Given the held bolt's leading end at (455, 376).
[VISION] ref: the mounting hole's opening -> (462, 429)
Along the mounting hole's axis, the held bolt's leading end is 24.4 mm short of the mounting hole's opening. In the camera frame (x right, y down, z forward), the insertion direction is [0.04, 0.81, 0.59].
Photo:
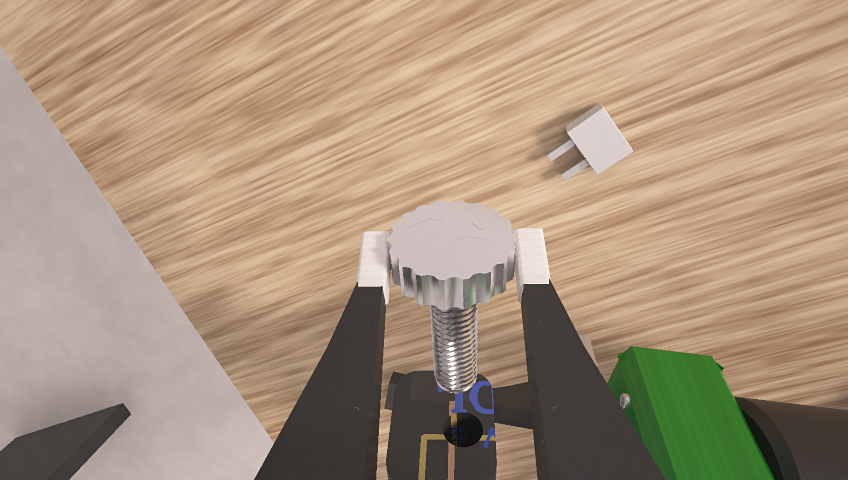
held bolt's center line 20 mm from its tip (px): (454, 327)
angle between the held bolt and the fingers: 102 degrees
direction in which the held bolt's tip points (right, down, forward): [0.06, 0.78, 0.62]
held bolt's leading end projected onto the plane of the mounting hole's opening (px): (456, 429)
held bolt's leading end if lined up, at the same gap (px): (462, 376)
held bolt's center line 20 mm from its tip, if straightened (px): (454, 325)
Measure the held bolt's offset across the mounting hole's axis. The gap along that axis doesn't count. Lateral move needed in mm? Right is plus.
1.9 mm
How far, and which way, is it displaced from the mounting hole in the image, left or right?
1.9 mm left
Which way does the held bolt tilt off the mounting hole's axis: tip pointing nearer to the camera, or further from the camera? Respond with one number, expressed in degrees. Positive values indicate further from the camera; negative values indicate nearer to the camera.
2
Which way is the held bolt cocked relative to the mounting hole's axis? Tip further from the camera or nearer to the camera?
further
